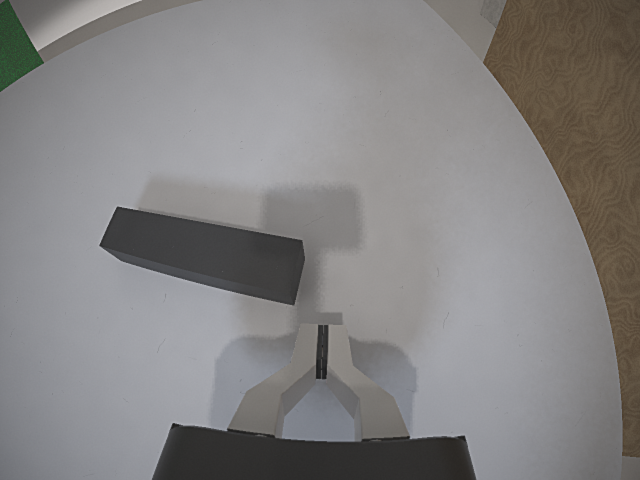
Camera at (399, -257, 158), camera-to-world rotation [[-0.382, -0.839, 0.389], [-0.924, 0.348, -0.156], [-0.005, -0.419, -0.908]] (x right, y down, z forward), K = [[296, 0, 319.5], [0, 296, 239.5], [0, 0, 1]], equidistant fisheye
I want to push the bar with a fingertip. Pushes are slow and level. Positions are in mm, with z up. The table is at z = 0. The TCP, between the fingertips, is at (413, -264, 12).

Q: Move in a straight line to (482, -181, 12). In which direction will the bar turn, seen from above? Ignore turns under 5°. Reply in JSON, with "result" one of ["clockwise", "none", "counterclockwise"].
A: {"result": "none"}

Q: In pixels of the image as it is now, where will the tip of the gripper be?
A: (147, 269)
